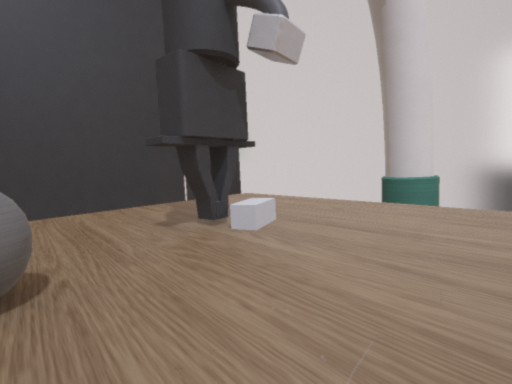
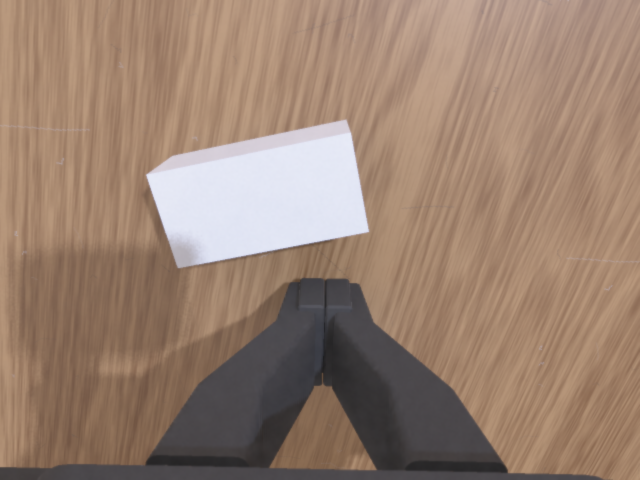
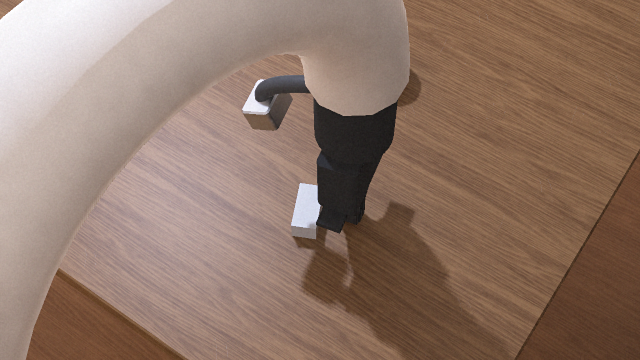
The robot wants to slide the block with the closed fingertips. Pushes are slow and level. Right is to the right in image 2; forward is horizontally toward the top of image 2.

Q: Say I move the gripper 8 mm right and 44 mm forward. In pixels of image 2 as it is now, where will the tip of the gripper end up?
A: (355, 161)

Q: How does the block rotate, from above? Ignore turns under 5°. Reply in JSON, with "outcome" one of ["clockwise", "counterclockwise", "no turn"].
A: {"outcome": "counterclockwise"}

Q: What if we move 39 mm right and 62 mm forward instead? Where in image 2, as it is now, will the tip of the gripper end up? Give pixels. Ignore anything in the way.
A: (490, 83)

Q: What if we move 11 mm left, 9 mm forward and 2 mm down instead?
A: (284, 284)
